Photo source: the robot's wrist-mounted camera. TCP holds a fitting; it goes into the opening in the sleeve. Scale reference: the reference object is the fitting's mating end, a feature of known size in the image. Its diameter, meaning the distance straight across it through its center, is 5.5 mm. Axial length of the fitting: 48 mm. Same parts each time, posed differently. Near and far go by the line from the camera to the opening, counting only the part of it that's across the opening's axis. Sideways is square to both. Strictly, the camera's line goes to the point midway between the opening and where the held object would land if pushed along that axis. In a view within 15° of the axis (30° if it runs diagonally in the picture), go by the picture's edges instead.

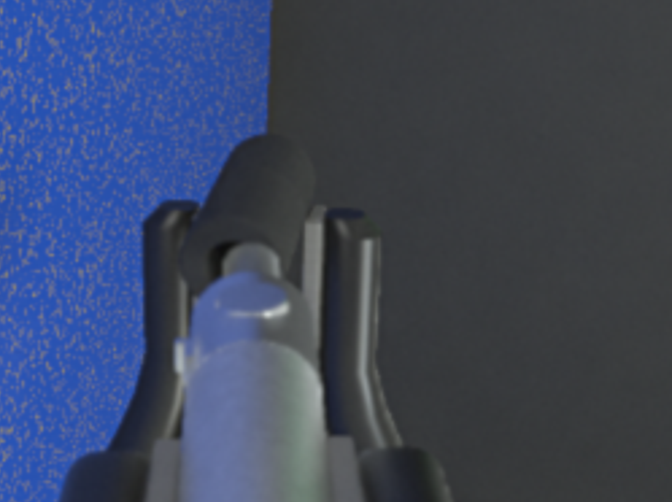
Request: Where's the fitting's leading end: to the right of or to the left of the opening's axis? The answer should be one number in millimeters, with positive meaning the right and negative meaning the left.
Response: 2
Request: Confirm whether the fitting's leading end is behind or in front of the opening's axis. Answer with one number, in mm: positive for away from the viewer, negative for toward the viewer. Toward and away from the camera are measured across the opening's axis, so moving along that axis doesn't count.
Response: -2
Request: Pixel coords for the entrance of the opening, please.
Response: [231, 267]
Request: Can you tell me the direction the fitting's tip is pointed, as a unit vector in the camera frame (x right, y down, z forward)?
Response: [-0.01, -0.48, 0.88]

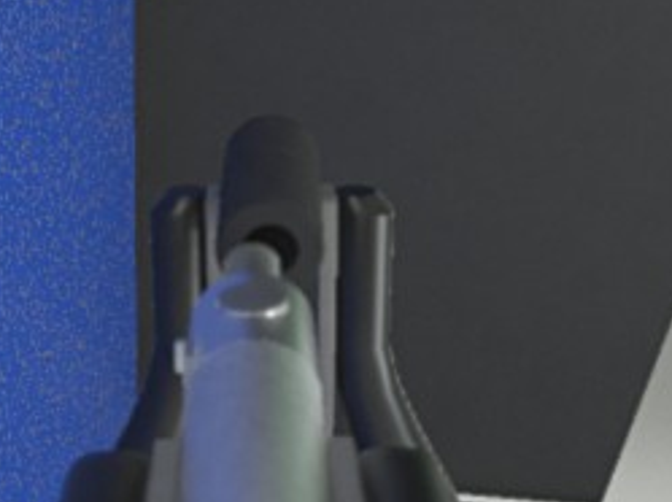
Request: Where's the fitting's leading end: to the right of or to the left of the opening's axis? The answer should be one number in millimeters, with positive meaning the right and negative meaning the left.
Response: -2
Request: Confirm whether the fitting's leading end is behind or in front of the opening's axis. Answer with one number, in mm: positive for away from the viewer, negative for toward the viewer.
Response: 1
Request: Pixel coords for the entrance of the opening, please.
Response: [269, 250]
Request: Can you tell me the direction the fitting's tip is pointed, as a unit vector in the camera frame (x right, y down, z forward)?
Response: [-0.01, -0.48, 0.88]

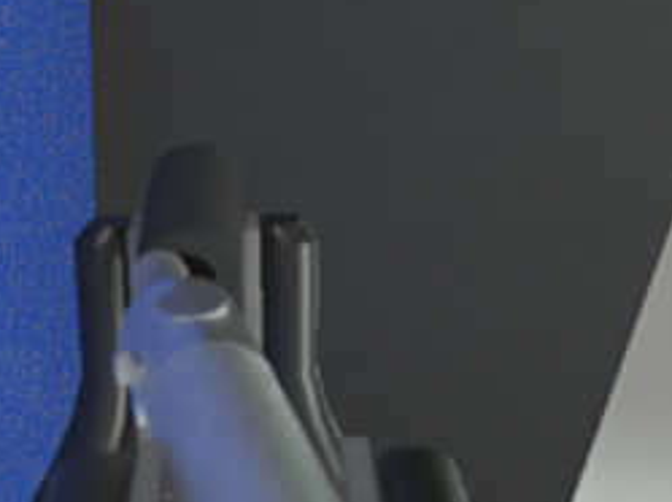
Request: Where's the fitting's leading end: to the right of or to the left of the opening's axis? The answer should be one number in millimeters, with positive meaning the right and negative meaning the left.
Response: -3
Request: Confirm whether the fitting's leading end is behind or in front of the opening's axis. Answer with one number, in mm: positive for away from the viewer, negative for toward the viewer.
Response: -1
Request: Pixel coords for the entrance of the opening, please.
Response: [187, 280]
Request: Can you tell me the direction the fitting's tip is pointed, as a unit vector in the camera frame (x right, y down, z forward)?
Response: [-0.25, -0.45, 0.86]

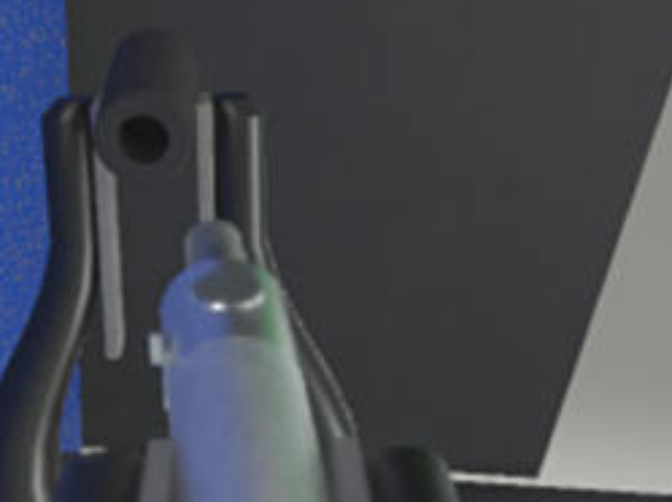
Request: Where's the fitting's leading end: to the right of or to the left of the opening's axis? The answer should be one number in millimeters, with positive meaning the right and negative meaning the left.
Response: 8
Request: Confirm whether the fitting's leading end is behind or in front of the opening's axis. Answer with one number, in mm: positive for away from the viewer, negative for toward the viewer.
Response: 2
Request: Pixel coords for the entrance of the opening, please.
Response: [143, 139]
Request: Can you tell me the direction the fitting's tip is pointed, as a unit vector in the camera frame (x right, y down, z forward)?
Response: [-0.11, -0.55, 0.83]

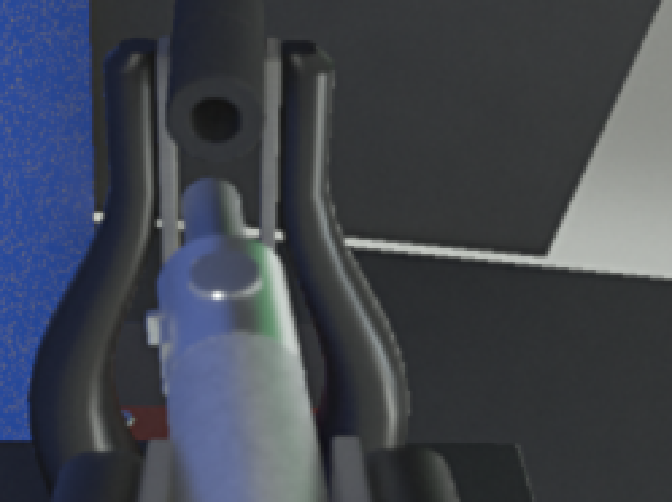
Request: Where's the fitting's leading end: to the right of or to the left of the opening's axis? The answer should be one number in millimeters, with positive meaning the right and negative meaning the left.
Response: 0
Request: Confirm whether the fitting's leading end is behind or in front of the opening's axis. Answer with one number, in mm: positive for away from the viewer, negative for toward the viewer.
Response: -3
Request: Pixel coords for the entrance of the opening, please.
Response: [215, 120]
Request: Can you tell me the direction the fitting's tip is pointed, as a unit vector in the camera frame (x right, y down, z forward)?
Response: [-0.11, -0.66, 0.74]

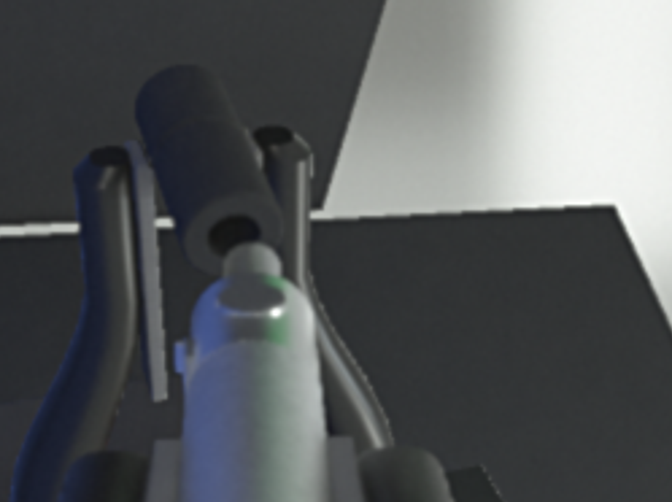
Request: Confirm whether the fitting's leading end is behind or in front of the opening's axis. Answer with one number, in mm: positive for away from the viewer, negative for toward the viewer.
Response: -2
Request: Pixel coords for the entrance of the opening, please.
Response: [233, 237]
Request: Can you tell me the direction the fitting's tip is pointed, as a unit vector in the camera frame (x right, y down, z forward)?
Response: [-0.01, -0.48, 0.88]

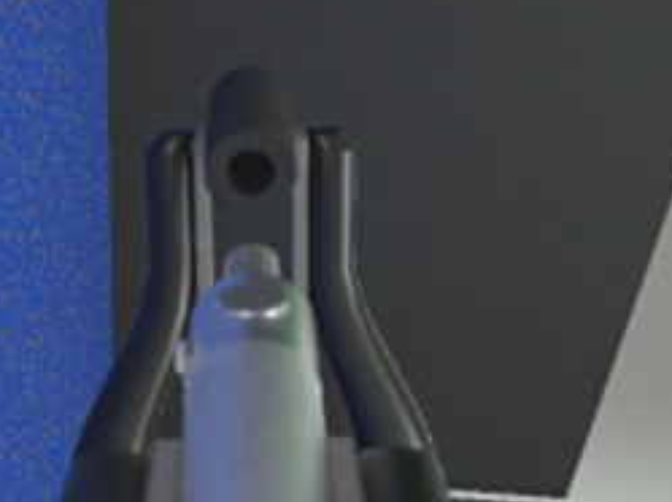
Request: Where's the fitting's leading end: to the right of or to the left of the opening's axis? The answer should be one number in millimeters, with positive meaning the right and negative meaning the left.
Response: 0
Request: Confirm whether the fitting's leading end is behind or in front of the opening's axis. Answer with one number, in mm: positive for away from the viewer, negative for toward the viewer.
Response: 0
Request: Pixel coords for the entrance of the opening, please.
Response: [250, 173]
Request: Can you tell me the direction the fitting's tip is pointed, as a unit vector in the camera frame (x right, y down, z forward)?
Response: [-0.01, -0.48, 0.88]

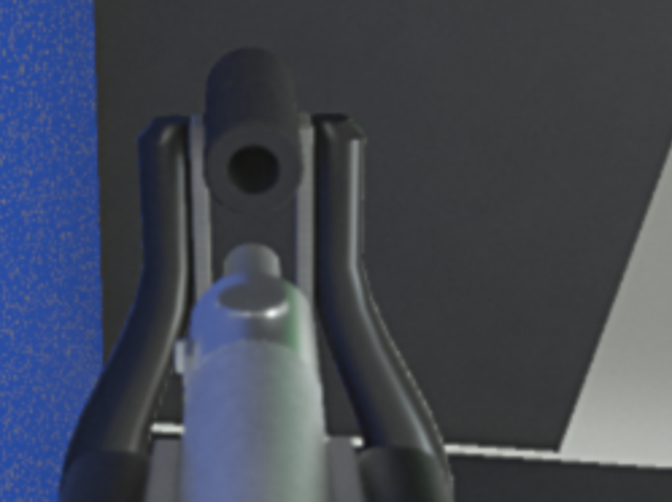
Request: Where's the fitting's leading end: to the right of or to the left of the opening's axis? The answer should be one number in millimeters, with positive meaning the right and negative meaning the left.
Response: -1
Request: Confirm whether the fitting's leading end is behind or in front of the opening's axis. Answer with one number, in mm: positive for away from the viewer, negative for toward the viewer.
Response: 3
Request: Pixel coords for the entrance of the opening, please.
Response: [253, 170]
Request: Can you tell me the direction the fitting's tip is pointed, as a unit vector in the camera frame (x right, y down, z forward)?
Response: [-0.01, -0.48, 0.88]
